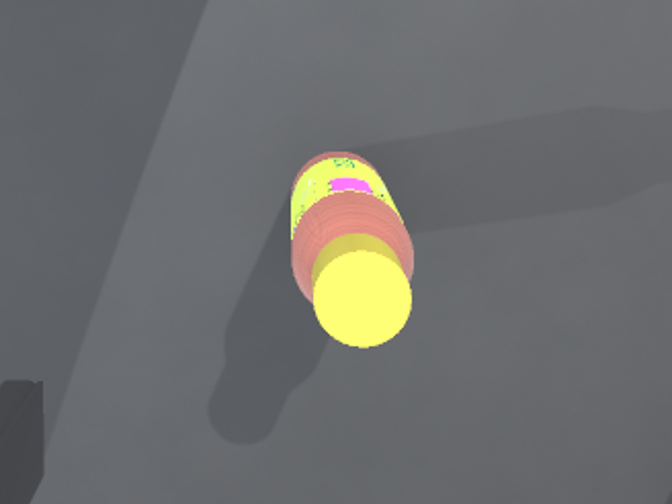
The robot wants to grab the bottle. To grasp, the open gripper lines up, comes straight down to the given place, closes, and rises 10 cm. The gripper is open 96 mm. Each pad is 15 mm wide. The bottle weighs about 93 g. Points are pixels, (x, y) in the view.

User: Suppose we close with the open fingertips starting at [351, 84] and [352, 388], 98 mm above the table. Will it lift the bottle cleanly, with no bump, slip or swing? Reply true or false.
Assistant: true
